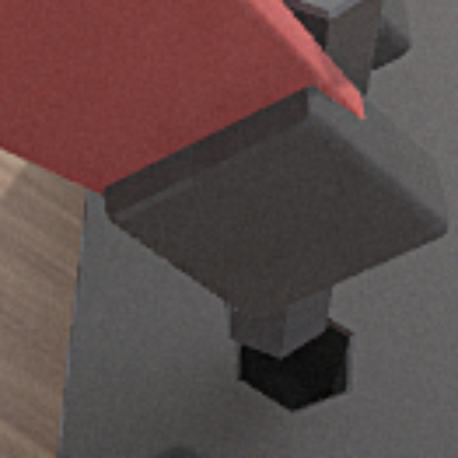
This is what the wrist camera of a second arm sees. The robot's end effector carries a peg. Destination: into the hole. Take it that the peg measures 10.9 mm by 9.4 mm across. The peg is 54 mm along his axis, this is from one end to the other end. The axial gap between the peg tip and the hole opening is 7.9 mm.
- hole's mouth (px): (294, 355)
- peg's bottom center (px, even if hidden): (273, 313)
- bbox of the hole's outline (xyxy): [239, 305, 349, 406]
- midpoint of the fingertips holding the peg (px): (325, 150)
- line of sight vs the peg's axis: 31°
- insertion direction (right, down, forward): [0.02, 0.47, 0.88]
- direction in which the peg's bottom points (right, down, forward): [0.08, 0.45, 0.89]
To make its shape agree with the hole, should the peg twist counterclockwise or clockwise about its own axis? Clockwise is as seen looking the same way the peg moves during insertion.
clockwise
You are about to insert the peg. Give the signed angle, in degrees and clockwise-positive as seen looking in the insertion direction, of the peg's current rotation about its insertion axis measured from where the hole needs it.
-11°
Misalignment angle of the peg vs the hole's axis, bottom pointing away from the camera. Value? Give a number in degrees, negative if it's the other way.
+2
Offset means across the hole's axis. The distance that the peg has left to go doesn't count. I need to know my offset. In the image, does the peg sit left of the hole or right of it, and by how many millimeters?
Left of it, 3.1 mm
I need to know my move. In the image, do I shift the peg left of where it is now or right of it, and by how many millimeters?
Right of it, 3.1 mm
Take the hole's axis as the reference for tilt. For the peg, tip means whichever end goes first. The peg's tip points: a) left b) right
b
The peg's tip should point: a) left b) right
a
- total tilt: 4°
